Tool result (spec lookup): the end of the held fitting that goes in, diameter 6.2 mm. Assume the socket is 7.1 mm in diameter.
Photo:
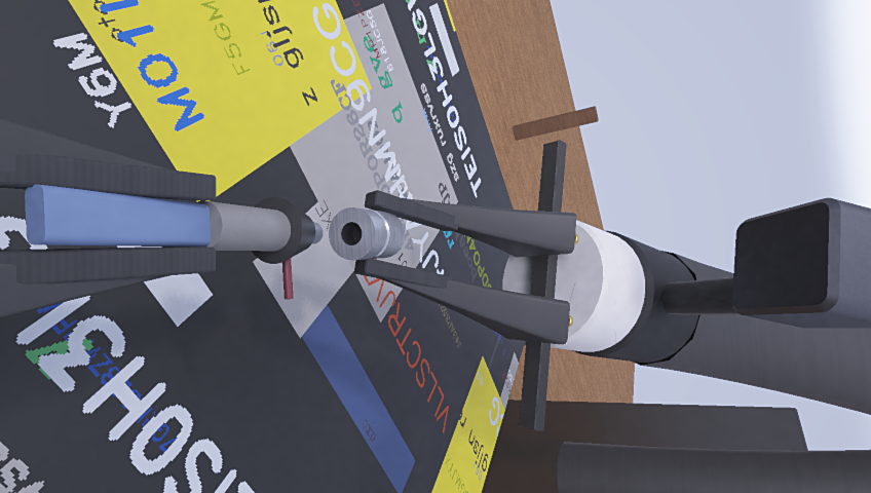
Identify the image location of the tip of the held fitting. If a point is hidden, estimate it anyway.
(314, 233)

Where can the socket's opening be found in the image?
(351, 233)

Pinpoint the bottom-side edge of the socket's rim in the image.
(351, 245)

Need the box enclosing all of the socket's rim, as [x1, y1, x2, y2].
[341, 221, 362, 245]

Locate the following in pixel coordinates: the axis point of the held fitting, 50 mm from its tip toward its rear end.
(165, 223)

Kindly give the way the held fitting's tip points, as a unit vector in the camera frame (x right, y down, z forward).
[0.33, 0.01, 0.94]

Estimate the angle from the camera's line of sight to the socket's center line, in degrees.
29°

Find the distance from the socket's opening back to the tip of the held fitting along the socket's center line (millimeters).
11 mm

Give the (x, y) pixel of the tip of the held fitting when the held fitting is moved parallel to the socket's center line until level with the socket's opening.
(333, 233)

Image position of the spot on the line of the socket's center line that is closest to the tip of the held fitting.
(333, 233)

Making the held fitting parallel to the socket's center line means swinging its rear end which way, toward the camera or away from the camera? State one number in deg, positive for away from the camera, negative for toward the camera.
0

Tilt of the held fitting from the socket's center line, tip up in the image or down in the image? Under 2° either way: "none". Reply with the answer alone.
none

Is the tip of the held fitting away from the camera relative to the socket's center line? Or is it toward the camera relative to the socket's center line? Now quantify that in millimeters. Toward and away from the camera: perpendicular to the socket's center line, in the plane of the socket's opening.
Away, 6 mm

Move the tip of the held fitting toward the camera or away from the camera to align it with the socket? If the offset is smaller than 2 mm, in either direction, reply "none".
Toward

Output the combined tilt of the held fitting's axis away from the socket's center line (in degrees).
1°
